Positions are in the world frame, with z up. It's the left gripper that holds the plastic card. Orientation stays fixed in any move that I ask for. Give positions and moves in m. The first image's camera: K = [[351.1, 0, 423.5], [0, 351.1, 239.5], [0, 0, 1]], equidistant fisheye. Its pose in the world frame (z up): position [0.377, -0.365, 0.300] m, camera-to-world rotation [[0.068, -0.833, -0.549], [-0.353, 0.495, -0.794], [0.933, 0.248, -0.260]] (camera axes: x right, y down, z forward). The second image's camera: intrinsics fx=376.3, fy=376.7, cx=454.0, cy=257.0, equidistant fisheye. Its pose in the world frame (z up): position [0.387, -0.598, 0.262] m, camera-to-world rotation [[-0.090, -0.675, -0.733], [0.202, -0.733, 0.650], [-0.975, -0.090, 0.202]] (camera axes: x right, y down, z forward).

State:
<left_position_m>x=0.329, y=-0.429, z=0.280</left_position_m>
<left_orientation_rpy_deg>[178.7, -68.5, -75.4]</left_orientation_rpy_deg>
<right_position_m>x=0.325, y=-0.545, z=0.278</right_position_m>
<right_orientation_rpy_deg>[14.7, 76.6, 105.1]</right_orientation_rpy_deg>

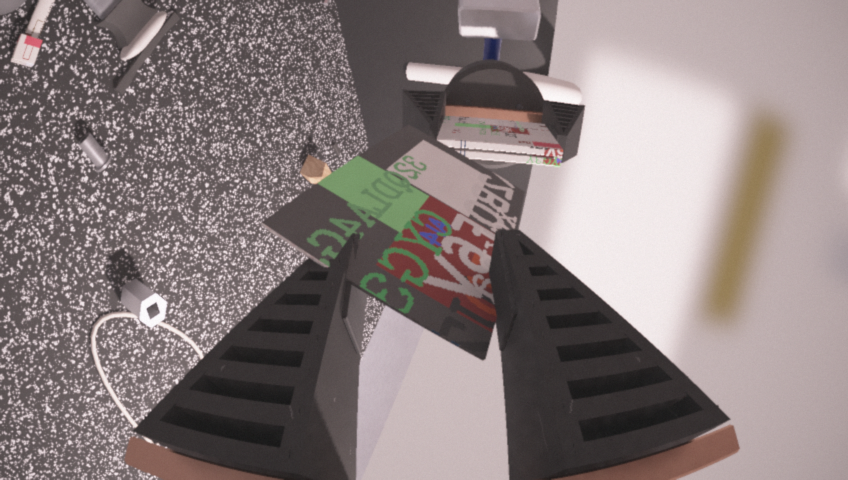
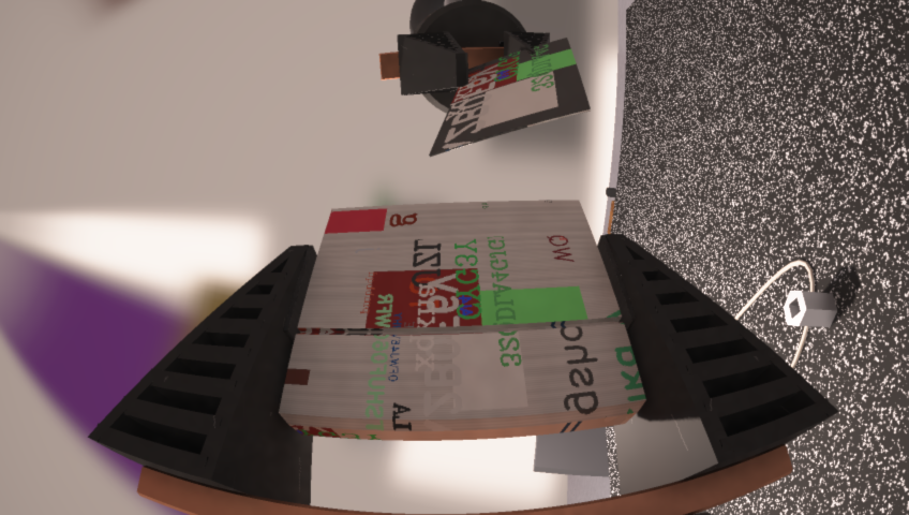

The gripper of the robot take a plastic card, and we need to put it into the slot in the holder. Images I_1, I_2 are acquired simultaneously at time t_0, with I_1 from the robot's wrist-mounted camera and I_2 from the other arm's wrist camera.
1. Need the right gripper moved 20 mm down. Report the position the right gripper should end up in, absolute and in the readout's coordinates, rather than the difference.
x=0.325, y=-0.545, z=0.258
